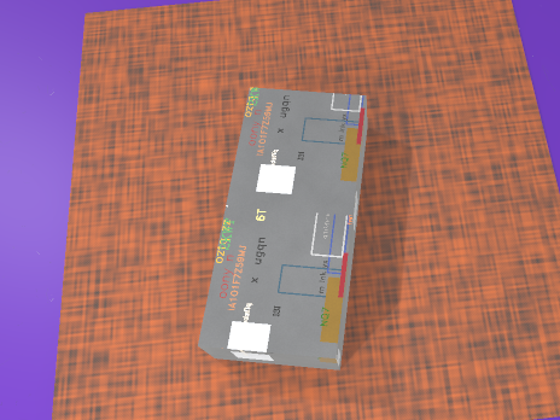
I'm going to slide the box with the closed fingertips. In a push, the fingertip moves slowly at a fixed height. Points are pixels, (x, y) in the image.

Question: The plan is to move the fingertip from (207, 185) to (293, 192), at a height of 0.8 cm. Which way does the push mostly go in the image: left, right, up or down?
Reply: right

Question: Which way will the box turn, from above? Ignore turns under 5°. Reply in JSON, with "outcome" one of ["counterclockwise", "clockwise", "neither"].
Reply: {"outcome": "clockwise"}
